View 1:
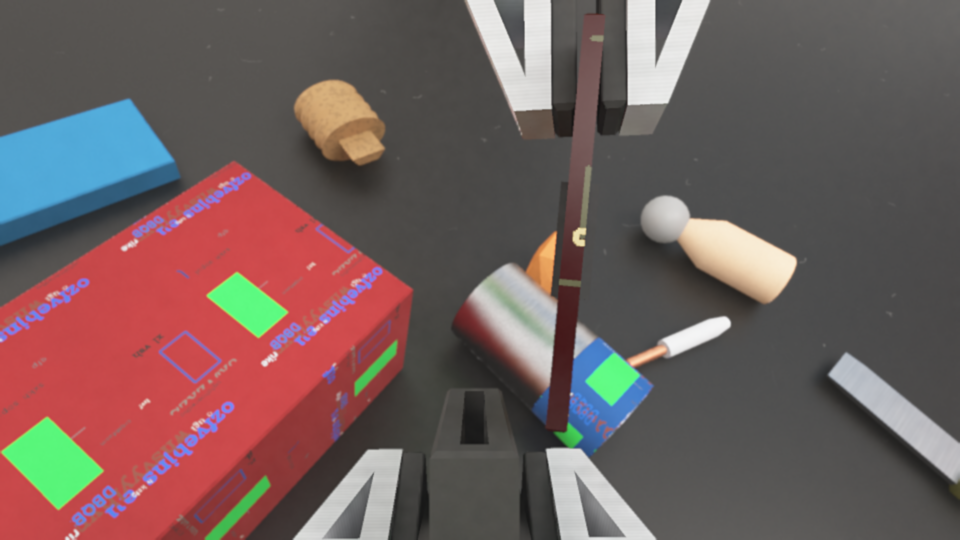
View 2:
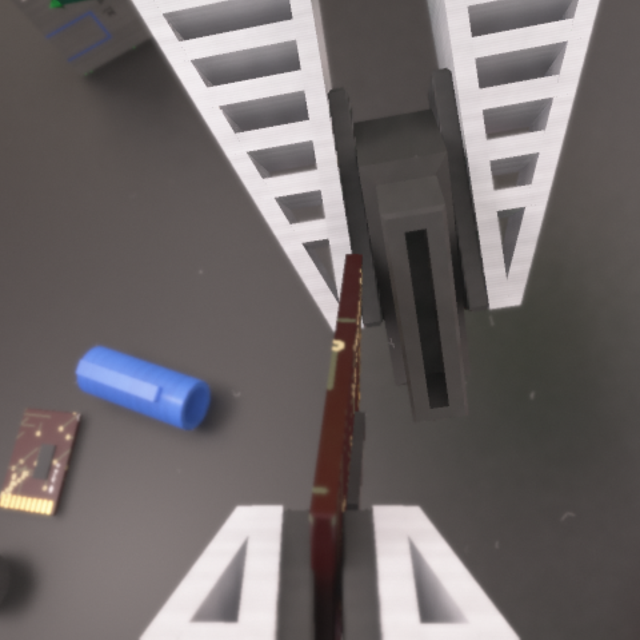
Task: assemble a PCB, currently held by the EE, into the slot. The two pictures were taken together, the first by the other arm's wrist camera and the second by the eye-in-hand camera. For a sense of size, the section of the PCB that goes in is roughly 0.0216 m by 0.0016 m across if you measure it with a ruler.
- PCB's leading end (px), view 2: [353, 343]
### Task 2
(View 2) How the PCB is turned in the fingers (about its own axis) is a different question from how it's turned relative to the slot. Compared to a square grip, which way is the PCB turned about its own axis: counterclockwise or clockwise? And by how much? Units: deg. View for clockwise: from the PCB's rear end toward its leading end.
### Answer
0 degrees
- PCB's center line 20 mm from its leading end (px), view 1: [579, 191]
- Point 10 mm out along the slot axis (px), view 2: [441, 388]
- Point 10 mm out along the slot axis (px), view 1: [474, 302]
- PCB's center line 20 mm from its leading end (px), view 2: [337, 492]
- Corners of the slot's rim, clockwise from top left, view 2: [404, 232], [426, 228], [449, 406], [430, 408]
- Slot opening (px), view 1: [474, 412]
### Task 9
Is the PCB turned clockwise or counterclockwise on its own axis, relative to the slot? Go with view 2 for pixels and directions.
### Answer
Clockwise
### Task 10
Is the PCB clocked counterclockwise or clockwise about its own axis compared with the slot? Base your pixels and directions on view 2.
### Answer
Clockwise
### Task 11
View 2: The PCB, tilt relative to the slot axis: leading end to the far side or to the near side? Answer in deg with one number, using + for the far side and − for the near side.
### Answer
0
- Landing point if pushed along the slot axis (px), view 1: [559, 410]
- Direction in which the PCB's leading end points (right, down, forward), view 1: [-0.10, 0.99, -0.04]
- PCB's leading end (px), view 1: [559, 406]
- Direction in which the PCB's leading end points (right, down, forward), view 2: [0.12, -0.53, 0.84]
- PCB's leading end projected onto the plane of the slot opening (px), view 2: [352, 341]
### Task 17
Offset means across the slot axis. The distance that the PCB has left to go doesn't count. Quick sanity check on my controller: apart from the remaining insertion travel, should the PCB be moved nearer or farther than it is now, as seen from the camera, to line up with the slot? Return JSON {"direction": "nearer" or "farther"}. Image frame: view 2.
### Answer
{"direction": "nearer"}
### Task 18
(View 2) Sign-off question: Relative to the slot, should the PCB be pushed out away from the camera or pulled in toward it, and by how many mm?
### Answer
In toward the camera, 0.8 mm
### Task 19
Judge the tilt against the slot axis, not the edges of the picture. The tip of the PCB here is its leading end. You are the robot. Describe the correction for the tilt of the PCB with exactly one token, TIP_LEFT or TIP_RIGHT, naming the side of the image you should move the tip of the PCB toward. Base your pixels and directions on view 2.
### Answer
TIP_LEFT
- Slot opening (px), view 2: [428, 325]
